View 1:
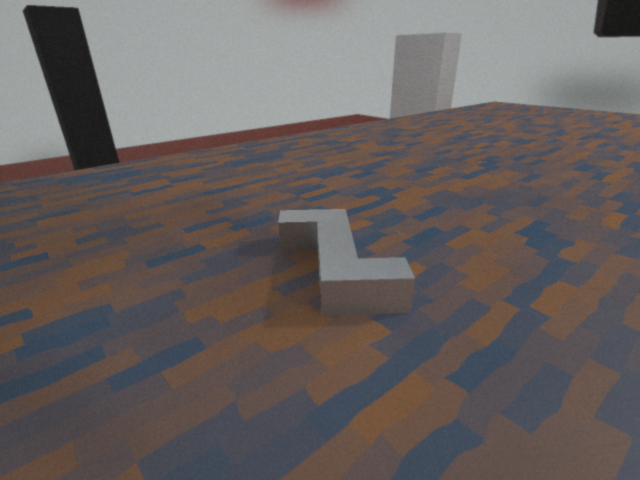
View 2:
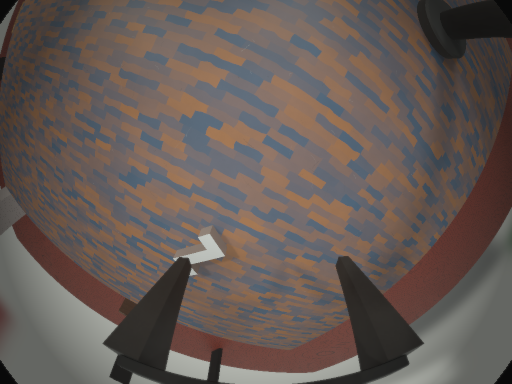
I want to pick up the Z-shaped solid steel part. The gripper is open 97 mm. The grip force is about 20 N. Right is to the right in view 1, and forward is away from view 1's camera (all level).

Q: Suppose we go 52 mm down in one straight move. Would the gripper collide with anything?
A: No
